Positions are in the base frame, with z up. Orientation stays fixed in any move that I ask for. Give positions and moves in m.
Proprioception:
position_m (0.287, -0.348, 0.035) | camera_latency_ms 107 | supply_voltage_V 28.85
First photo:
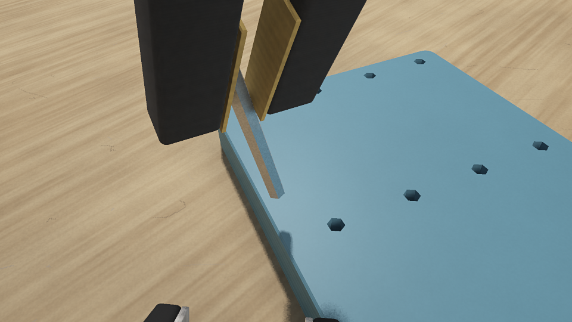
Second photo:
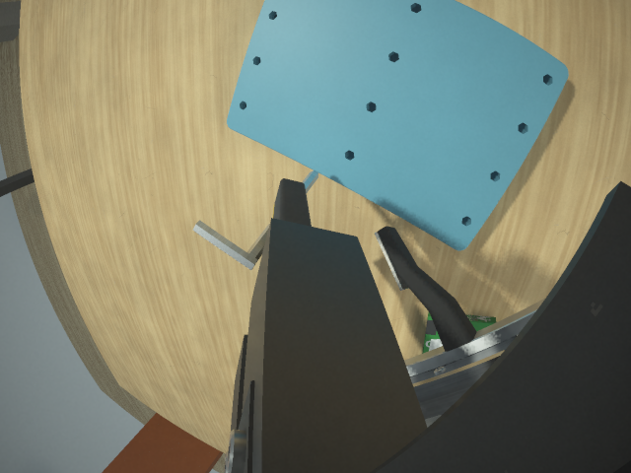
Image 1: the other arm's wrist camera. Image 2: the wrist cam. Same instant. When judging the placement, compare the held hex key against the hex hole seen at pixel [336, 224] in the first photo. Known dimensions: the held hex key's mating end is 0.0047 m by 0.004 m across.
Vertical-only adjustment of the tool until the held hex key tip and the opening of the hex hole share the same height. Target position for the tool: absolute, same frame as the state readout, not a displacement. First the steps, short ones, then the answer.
Now at (0.287, -0.348, 0.035)
Move by (0.000, 0.000, -0.010)
x: 0.287 + 0.000 = 0.287
y: -0.348 + 0.000 = -0.348
z: 0.035 - 0.010 = 0.025
So: (0.287, -0.348, 0.025)

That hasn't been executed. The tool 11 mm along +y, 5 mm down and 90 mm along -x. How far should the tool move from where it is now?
(-0.090, 0.011, -0.005)
